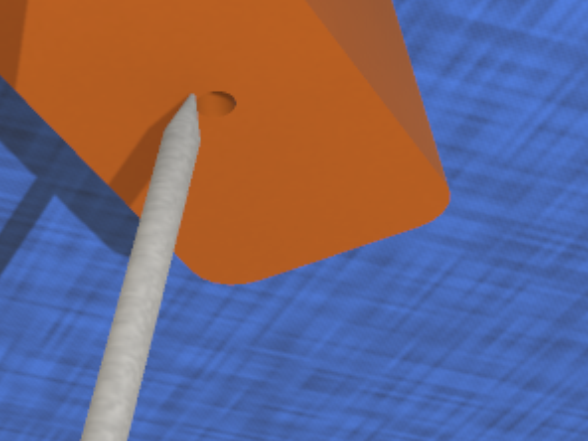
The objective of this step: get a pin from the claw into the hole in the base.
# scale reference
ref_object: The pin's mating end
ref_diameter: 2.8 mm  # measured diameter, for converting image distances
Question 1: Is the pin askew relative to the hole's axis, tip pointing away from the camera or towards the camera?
away

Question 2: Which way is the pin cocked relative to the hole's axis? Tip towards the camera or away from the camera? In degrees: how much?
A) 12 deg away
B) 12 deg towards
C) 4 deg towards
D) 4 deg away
D

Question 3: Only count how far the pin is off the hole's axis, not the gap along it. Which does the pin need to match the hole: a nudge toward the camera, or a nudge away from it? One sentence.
It needs a nudge away from the camera.

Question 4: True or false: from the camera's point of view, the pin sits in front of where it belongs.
True

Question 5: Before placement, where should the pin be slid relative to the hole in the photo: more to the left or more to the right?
It should be slid more to the right.

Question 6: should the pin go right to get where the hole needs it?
yes

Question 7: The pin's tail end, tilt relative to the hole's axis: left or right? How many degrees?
left, 17 deg

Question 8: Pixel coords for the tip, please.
(192, 95)

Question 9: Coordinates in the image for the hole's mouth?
(215, 104)

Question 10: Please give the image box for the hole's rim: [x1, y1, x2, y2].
[195, 91, 236, 117]

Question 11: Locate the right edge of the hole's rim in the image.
(236, 102)

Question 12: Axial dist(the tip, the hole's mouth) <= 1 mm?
yes

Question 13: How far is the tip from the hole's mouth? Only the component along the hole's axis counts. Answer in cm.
0.02 cm

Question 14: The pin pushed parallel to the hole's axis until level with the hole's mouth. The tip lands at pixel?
(192, 93)

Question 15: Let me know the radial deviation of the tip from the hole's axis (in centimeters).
0.23 cm
